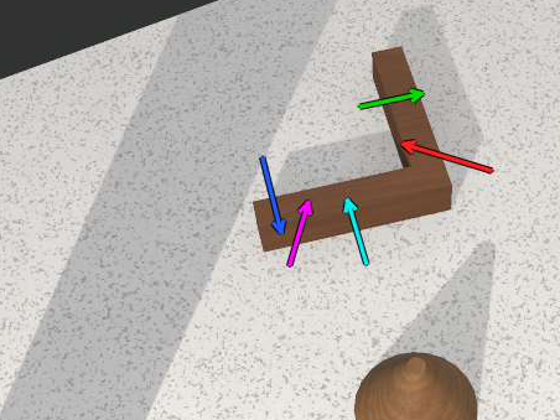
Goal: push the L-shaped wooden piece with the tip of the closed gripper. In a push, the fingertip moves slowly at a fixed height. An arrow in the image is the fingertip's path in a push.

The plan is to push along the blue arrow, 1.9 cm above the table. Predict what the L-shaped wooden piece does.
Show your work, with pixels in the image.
The push goes from (262, 158) to (281, 231).
In the image, it goes mostly down.
The center of mass is at (377, 164). Projected to the push's height, it's at (377, 159).
The push's line passes left of the center of mass.
Pushing down, left of the center of mass, turns it counterclockwise.
Answer: It slides, and turns counterclockwise by about 15° (seen from above).
